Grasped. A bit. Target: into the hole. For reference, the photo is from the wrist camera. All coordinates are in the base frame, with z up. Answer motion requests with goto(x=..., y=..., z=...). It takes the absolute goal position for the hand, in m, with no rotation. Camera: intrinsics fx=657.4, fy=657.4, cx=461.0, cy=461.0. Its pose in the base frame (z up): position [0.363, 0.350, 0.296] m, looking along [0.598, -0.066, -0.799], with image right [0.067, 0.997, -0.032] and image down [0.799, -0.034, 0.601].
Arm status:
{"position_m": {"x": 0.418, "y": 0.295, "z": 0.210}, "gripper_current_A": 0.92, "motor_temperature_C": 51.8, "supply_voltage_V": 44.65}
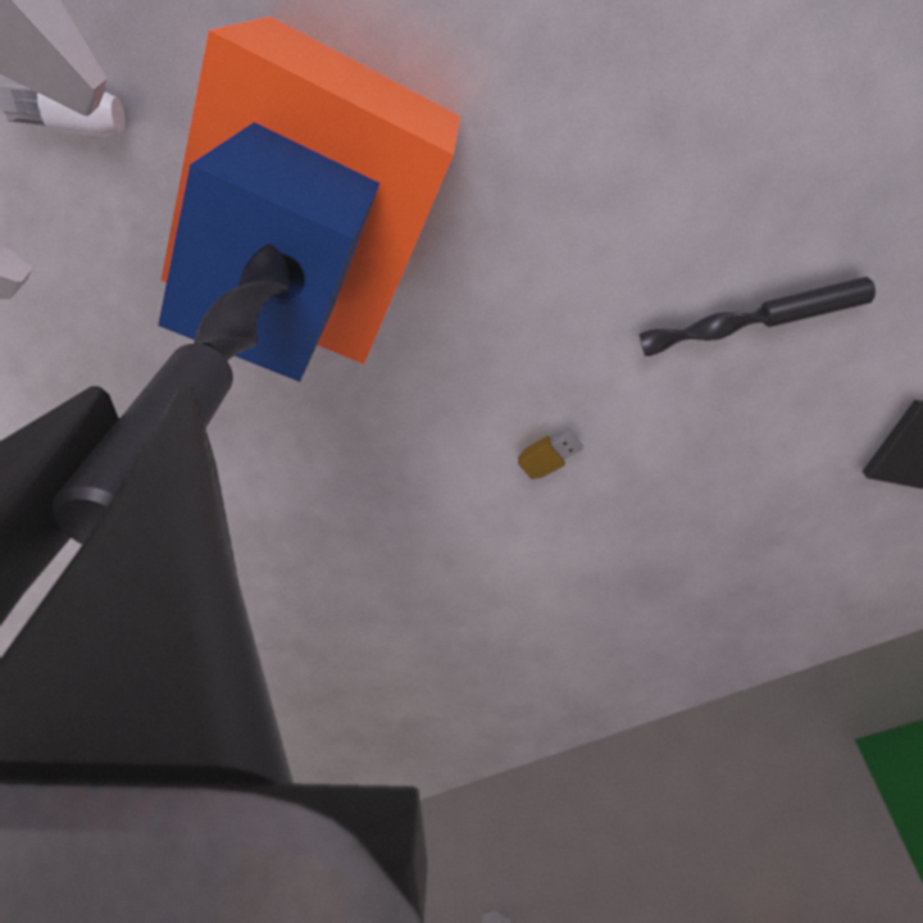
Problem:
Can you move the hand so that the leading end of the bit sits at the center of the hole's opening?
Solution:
goto(x=0.422, y=0.295, z=0.208)
